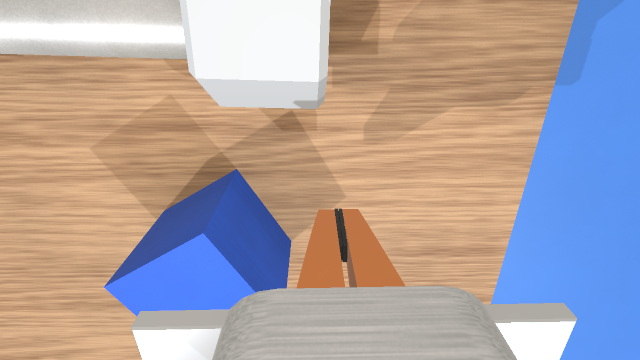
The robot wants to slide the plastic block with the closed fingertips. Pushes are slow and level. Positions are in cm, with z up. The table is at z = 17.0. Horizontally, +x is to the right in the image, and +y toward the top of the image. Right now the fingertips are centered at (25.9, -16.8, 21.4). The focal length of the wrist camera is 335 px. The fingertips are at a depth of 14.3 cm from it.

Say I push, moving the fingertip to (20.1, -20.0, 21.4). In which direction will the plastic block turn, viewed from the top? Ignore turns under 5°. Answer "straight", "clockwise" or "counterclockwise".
straight

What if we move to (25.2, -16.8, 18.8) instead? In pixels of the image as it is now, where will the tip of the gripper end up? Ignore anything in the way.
(320, 189)

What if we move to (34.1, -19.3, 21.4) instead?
(514, 260)
